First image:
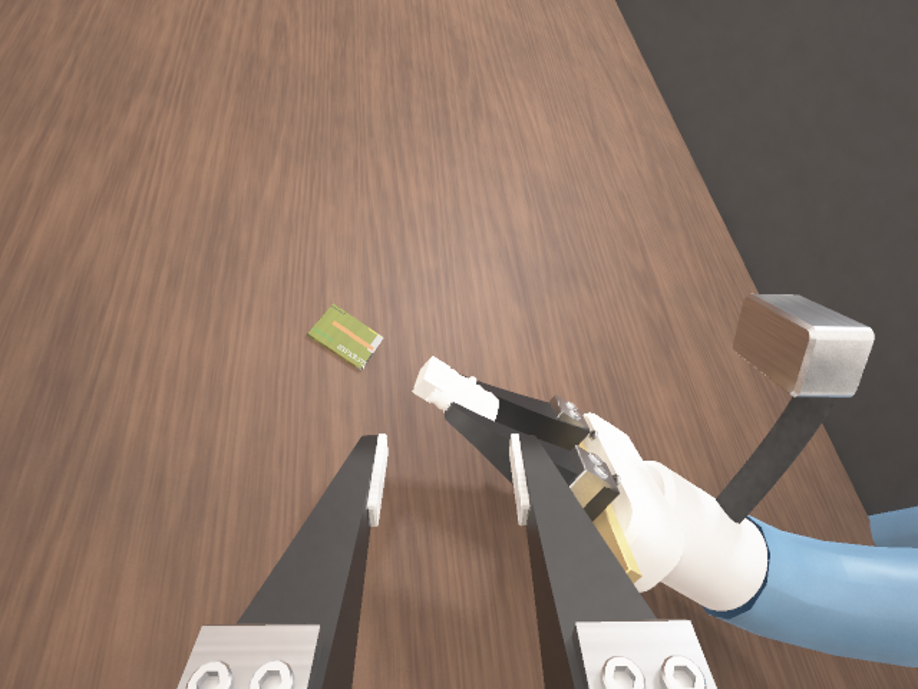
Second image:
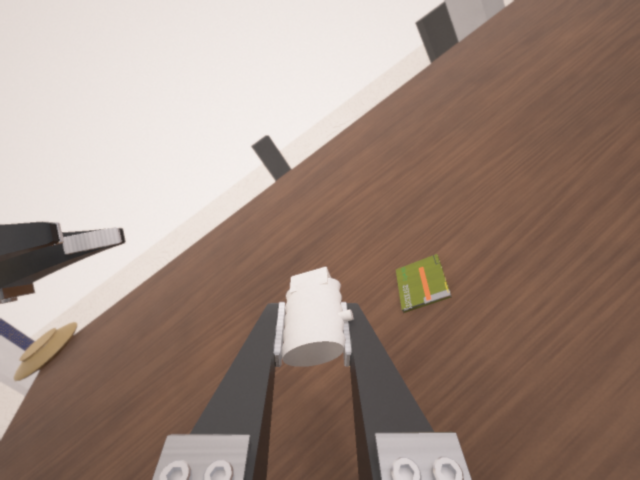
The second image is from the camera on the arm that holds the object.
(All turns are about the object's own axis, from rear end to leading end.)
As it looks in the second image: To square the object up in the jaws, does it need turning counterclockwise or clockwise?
Clockwise

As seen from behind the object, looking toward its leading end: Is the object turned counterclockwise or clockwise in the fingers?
Counterclockwise

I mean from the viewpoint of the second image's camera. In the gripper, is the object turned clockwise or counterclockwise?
Counterclockwise

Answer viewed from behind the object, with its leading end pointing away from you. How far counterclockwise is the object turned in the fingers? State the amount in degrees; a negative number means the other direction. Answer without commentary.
20.2
